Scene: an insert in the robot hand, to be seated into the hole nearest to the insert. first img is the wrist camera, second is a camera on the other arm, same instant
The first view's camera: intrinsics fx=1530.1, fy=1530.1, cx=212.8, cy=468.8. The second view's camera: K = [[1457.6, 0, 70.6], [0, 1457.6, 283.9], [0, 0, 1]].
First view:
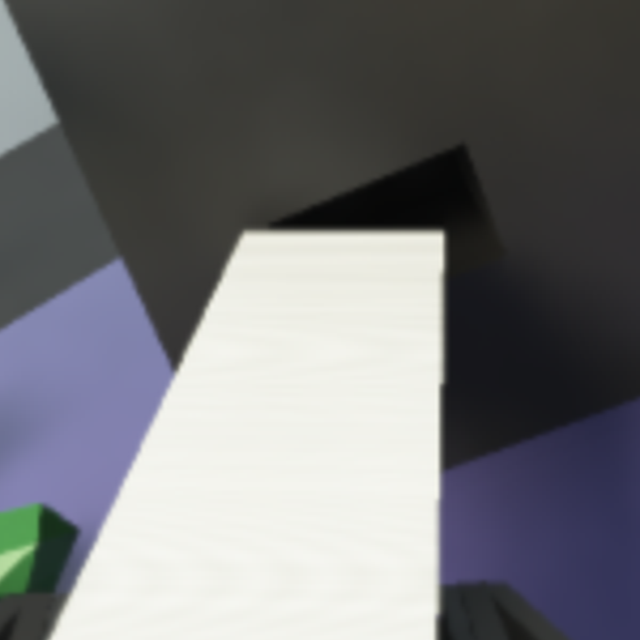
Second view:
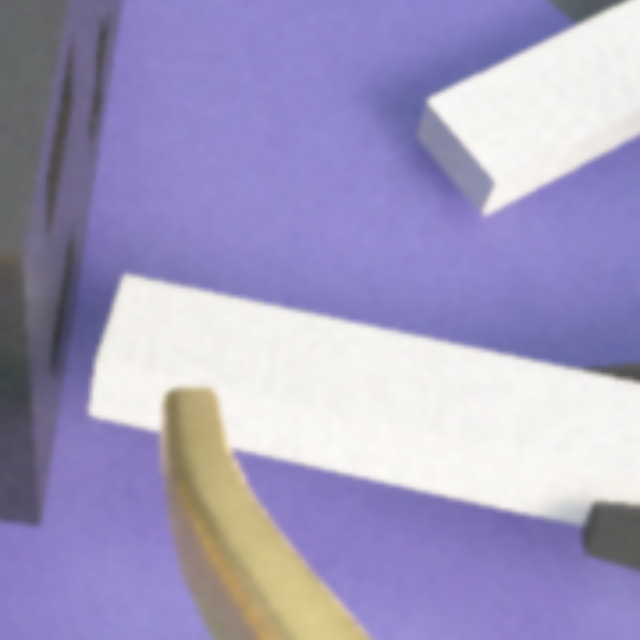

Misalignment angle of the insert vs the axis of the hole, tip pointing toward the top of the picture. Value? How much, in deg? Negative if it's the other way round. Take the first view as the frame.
2
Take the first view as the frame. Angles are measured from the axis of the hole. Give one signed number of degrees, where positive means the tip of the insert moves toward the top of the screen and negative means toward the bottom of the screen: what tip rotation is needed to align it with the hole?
-2
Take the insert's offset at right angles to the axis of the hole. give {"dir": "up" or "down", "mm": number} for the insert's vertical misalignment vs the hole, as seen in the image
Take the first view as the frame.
{"dir": "down", "mm": 3}
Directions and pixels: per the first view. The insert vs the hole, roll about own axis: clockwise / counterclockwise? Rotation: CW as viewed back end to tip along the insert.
clockwise
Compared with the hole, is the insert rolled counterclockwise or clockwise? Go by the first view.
clockwise
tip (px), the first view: (342, 284)
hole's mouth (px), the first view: (387, 240)
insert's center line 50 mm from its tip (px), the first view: (304, 459)
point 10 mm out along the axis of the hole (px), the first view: (392, 260)
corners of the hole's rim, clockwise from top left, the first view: (267, 224), (465, 142), (507, 255), (313, 332)
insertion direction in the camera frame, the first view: [0.05, -0.36, 0.93]
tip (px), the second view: (107, 343)
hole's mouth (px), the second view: (62, 302)
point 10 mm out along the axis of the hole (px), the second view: (122, 309)
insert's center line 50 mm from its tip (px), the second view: (410, 409)
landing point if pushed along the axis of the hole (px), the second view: (57, 337)
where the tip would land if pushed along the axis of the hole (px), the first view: (340, 266)
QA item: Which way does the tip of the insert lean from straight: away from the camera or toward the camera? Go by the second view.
The tip leans 3° away from the camera.
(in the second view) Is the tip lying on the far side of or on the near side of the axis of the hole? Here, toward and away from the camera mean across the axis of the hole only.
near side
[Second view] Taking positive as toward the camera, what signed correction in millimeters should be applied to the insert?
-2 mm
